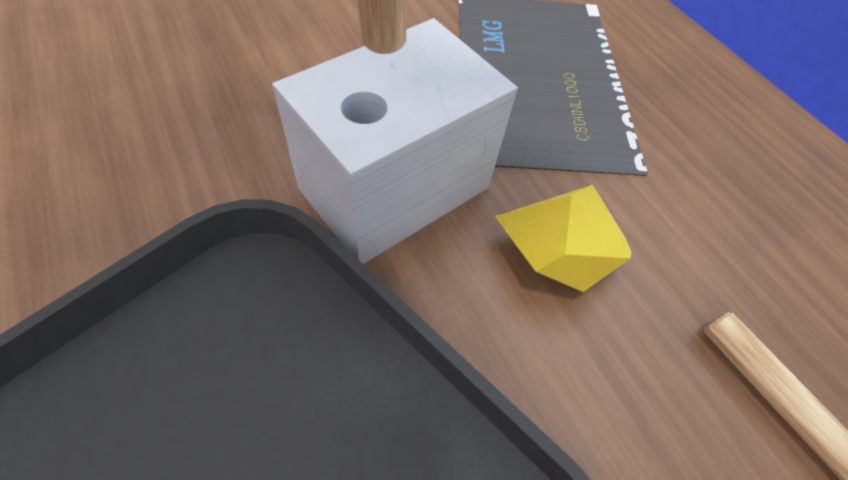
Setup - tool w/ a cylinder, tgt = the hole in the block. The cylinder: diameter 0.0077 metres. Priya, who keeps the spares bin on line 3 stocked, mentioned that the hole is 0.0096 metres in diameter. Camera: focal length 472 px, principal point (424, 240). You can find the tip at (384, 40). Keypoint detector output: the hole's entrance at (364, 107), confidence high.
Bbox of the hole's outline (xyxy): [340, 91, 387, 124]
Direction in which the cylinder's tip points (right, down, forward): [-0.03, 0.38, 0.93]
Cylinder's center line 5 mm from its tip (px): (382, 16)
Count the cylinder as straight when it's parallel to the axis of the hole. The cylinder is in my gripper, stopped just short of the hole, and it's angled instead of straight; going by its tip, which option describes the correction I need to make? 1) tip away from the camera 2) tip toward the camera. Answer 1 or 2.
2
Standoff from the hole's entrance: 17 mm
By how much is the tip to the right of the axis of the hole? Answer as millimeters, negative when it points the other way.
4
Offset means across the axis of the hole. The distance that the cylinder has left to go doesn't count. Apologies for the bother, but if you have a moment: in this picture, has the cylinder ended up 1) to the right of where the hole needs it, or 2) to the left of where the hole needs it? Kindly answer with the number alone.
1
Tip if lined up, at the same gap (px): (360, 32)
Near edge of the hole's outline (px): (364, 124)
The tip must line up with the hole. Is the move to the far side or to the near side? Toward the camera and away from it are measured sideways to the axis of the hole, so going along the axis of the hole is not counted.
Far side
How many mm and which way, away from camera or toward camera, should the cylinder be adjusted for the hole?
2 mm away from the camera.
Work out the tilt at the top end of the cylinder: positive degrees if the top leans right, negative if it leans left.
-3°
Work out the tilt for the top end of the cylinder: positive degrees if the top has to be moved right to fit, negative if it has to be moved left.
+3°
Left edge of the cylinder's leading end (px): (366, 40)
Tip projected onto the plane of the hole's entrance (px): (384, 114)
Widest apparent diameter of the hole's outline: 47 px
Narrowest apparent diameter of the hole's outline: 33 px
